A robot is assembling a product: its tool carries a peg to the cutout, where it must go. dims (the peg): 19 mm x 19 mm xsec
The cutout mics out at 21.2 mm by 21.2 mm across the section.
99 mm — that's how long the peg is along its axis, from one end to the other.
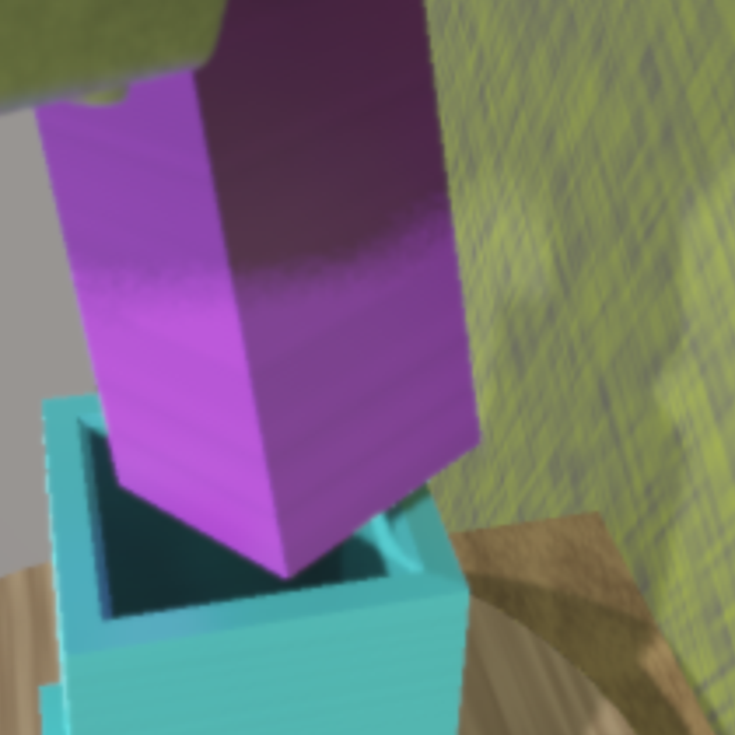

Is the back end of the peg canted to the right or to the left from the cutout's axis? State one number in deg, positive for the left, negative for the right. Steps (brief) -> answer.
Tip at [301, 467]
30 mm back along its center line: [233, 88]
If it were straight, that would be at [309, 105]
The difference has a component of 76.5 px to the left
At about 15.33 px/mm, that's 76.5 / 15.33 = 5.0 mm
Its back end leans asin(5.0 / 30) = 10° that way, so its tip points to the right
So: 10

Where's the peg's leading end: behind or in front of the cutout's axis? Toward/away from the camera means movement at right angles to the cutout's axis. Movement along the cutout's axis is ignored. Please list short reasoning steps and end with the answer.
Tip at [301, 467], cutout at [241, 489]
Gap along the axis ≈ 4.3 mm
Pushed straight in, it lands at [300, 513]
Its miss has a component of 25.0 px toward the viewer
Scale that way ≈ 8.94 px/mm
Offset = 25.0 / 8.94 = 2.8 mm
So: in front

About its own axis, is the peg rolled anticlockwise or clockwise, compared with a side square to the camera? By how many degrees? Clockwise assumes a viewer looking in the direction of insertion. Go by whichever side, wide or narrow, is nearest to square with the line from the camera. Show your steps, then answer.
Across its tip, its midline runs from [199, 533] to [393, 408]
Square to the camera, that would run from [172, 494] to [427, 441]
So it's rolled about 36° anticlockwise
So: 36° anticlockwise

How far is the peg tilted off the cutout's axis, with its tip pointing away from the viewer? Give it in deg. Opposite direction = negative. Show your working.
If it were straight, the peg would be seen about 50° from end-on
It's seen about 57° from end-on
Its back end leans 57 - 50 = 7° away from the viewer, so its tip points toward the viewer
So: -7

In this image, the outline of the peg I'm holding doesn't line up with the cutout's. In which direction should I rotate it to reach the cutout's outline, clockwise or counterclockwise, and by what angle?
Clockwise, 31°.
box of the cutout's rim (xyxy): [87, 388, 411, 611]
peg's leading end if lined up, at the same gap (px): [241, 444]
